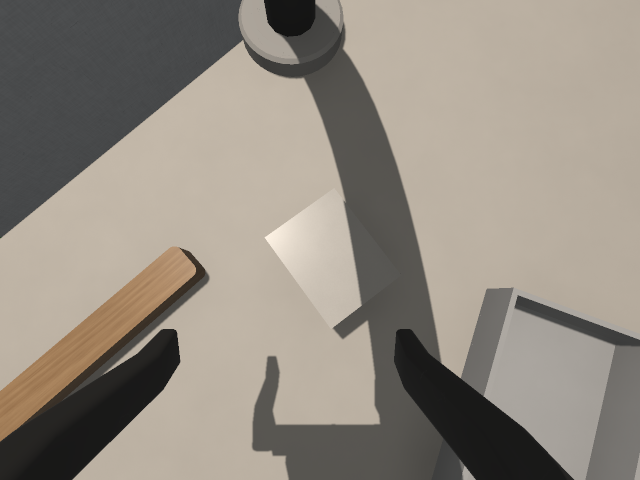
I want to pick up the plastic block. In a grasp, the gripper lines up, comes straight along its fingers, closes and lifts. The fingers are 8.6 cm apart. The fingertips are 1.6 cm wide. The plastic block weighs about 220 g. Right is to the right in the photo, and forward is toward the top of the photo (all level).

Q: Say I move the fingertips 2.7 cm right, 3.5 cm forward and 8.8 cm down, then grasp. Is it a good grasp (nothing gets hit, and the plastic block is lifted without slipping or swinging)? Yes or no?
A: Yes

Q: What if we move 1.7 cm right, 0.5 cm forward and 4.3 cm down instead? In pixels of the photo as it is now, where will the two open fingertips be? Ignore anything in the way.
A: [244, 324] and [408, 324]

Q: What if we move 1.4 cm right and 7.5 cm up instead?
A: [102, 403] and [554, 402]

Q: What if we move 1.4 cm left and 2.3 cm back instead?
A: [137, 407] and [359, 406]

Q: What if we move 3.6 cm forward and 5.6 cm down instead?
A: [219, 267] and [370, 267]

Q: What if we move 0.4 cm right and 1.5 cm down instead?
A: [199, 342] and [395, 342]

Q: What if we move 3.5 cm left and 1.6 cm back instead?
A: [84, 389] and [307, 388]

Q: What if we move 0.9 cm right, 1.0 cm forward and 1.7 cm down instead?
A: [213, 317] and [404, 317]

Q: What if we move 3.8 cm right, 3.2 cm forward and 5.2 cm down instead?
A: [285, 273] and [438, 274]
